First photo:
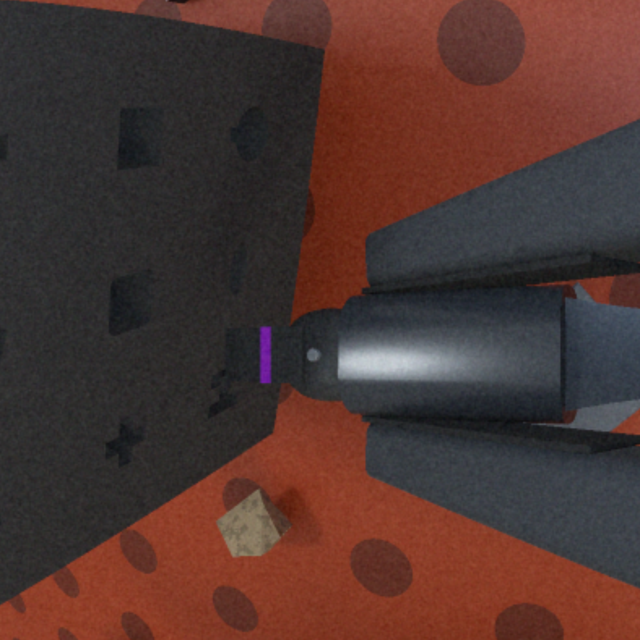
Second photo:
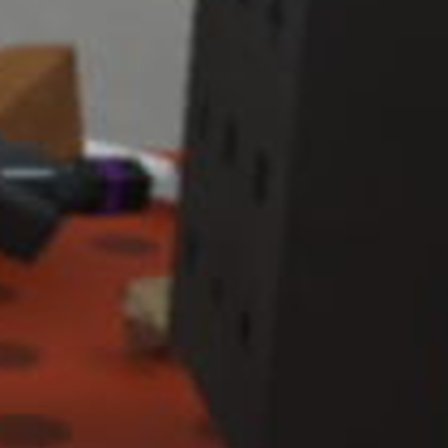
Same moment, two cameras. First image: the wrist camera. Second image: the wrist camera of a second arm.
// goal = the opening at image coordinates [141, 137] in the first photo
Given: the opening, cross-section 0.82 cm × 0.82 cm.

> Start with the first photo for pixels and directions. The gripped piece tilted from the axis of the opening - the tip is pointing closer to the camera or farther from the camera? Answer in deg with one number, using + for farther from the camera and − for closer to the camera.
9
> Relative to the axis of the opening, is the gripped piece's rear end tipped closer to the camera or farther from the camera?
Closer
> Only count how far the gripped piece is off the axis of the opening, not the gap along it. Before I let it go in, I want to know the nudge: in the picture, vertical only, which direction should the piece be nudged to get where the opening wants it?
Up
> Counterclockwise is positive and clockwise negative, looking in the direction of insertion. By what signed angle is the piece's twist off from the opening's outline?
-16°
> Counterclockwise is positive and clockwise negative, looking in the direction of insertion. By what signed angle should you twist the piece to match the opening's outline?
+16°
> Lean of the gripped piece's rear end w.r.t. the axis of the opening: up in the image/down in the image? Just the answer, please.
Up
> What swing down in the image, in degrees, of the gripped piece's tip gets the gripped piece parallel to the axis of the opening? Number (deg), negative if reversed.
-18
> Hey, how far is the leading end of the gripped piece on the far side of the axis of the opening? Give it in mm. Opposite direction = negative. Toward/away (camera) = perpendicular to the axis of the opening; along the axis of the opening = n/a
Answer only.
18.2
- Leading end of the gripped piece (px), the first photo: (240, 354)
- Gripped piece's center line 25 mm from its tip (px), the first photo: (400, 354)
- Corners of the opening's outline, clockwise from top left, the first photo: (120, 107), (164, 107), (159, 166), (117, 170)
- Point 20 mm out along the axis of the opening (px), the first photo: (270, 159)
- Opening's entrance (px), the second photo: (260, 181)
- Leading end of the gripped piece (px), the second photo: (141, 185)
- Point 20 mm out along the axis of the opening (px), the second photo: (131, 176)
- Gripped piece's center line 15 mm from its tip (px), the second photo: (61, 187)
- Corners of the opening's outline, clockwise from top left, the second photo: (257, 149), (268, 162), (263, 214), (252, 199)
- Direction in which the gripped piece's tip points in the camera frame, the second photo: [0.88, -0.01, 0.48]
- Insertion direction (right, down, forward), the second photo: [0.99, 0.04, 0.15]
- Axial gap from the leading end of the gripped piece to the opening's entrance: 13.2 mm
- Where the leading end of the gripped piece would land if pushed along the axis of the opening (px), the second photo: (218, 188)
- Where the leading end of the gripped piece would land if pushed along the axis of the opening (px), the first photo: (170, 327)
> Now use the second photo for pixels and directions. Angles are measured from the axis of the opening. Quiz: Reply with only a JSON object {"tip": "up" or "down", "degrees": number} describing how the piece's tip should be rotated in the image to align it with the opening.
{"tip": "down", "degrees": 3}
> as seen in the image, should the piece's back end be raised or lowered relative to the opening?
it should be raised.
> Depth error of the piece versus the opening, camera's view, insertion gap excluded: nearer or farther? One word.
farther
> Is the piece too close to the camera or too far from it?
Too far
